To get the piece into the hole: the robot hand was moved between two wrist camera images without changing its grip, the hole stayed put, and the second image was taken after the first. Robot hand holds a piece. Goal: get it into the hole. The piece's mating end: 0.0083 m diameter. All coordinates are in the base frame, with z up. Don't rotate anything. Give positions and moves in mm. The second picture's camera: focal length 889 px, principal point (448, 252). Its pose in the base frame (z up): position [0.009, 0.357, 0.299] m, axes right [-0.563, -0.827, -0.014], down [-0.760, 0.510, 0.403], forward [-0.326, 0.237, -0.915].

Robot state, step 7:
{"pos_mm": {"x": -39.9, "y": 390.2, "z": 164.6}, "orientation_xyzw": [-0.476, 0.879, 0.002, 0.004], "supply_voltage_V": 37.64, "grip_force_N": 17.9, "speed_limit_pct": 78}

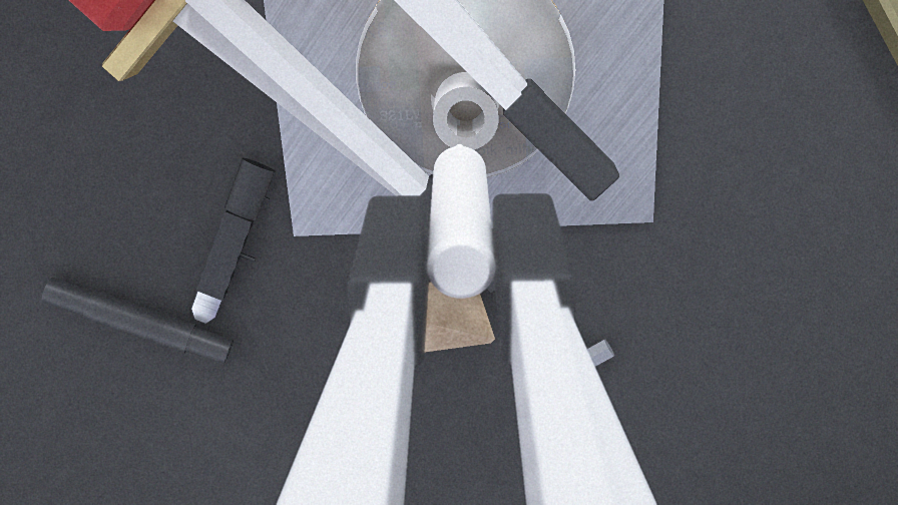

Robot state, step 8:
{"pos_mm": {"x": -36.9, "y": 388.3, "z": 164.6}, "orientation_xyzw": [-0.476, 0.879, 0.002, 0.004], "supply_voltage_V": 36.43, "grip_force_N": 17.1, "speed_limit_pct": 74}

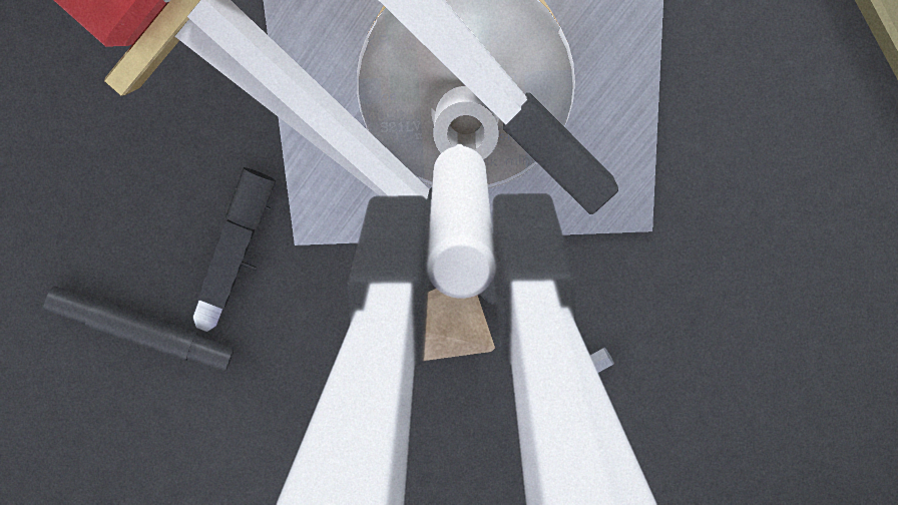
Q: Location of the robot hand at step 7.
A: {"x": -39.9, "y": 390.2, "z": 164.6}
